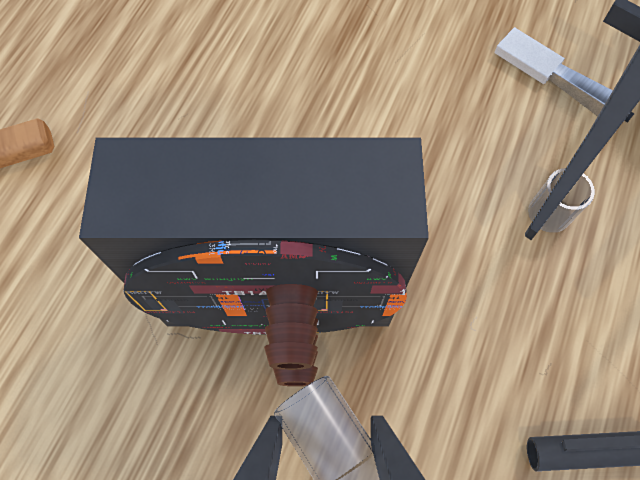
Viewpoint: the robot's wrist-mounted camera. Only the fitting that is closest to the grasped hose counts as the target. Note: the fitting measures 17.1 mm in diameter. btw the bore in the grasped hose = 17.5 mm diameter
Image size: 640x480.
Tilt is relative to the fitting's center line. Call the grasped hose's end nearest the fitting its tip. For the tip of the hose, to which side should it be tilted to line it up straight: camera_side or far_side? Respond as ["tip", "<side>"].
["tip", "camera_side"]

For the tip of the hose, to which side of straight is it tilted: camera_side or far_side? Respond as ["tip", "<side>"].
["tip", "far_side"]

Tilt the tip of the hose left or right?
Right

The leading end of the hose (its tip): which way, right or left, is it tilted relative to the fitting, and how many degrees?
Left, 33.3°

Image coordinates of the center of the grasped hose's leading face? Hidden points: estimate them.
(301, 394)

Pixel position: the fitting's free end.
(290, 366)

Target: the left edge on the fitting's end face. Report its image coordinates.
(269, 366)

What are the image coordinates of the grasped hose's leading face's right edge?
(329, 376)

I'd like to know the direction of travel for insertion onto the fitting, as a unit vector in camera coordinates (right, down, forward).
[0.00, -0.93, 0.38]

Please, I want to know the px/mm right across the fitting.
3.2

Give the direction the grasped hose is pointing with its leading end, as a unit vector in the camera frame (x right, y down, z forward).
[-0.55, -0.77, 0.32]

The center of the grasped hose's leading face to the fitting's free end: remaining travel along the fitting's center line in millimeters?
8.9 mm

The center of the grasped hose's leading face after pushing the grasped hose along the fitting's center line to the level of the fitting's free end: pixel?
(301, 365)

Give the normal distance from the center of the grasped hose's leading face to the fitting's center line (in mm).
4.1
